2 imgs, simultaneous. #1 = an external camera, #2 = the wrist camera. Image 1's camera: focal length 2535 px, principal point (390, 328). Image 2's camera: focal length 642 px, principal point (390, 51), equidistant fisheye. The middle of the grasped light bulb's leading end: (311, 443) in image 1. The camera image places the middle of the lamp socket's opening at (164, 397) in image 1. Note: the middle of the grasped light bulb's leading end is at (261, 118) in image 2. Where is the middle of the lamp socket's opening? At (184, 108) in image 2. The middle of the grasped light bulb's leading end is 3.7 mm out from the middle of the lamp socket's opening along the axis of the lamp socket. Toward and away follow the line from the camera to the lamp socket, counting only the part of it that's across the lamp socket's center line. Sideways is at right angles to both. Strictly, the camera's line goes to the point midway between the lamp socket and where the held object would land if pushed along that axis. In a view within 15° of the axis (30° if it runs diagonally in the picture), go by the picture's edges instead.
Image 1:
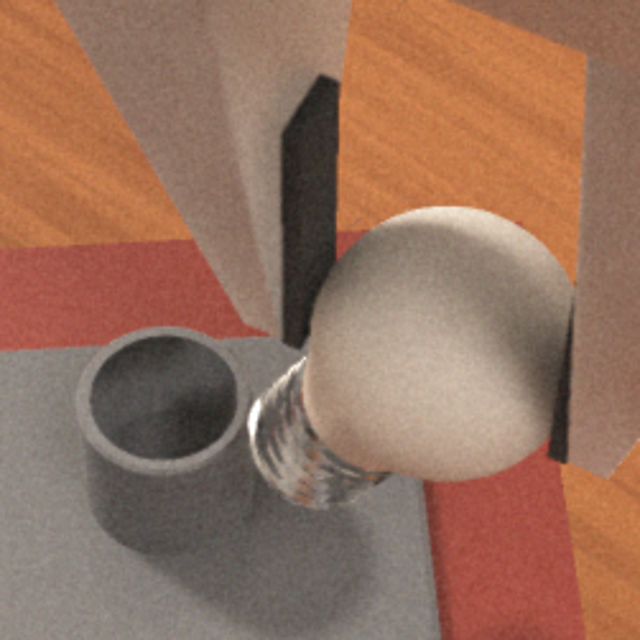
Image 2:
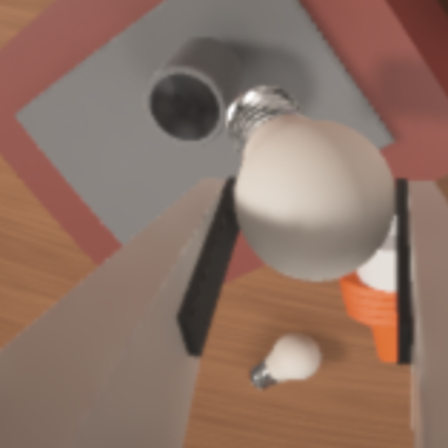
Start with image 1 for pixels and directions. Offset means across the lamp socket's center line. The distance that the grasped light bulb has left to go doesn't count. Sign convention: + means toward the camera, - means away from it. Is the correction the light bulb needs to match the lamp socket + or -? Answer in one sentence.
The correction is -.
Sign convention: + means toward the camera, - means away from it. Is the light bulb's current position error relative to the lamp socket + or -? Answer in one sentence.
The error is +.
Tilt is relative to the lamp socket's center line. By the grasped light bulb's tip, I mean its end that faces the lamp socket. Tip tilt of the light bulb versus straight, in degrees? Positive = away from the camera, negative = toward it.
+14°
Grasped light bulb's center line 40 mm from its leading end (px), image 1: (506, 300)
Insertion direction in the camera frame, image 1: [-0.04, 0.56, 0.83]
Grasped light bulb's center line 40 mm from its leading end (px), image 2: (343, 241)
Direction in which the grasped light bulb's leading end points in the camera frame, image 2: [-0.44, -0.33, 0.84]
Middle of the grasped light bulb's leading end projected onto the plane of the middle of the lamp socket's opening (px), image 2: (265, 109)
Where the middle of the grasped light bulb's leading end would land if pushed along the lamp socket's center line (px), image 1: (310, 463)
